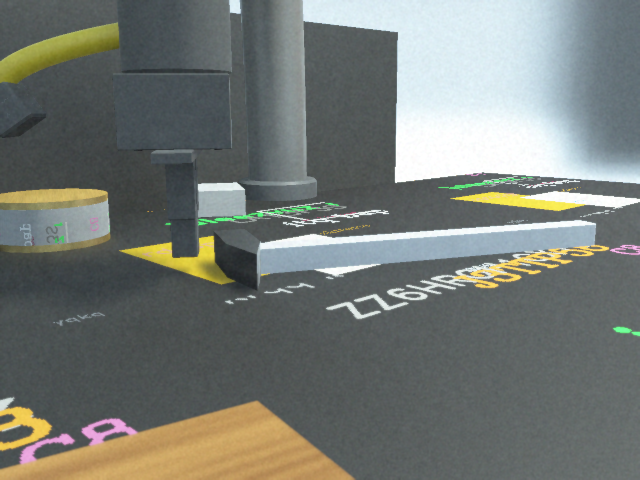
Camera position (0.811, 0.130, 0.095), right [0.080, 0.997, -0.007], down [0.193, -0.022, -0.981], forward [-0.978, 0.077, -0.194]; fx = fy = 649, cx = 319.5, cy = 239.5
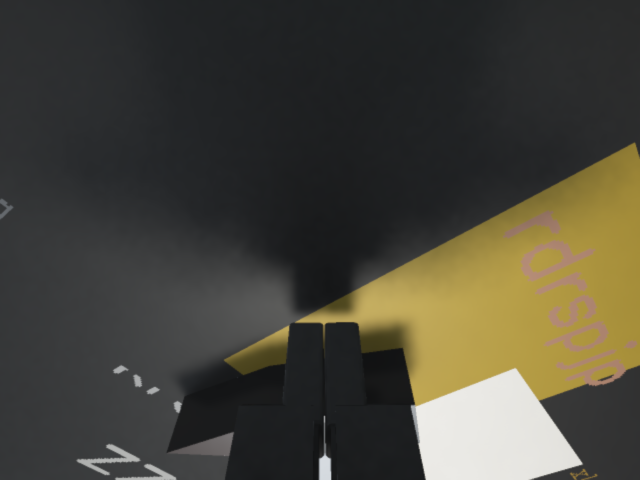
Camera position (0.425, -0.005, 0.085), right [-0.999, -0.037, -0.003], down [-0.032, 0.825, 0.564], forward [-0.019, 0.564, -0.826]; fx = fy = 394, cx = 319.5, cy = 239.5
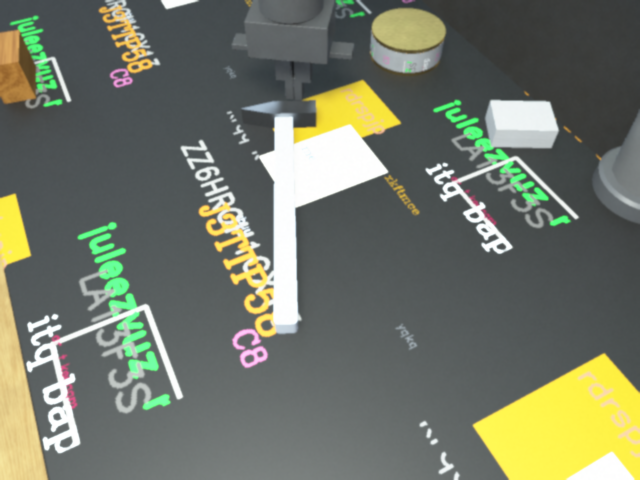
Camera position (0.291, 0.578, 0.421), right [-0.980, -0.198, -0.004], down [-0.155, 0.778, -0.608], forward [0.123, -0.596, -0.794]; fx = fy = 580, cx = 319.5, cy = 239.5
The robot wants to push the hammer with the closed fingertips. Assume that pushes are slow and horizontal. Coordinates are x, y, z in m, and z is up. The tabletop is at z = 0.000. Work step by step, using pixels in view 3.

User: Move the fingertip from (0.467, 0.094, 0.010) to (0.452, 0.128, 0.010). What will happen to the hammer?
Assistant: Center of mass: (286, 129)
Path: (251, 99) to (256, 121)
Looking along the push, its line passes 0.029 m right of the center of mass.
Pushing on the right turns it counterclockwise.
Answer: It slides, and turns counterclockwise by about 20° (seen from above).
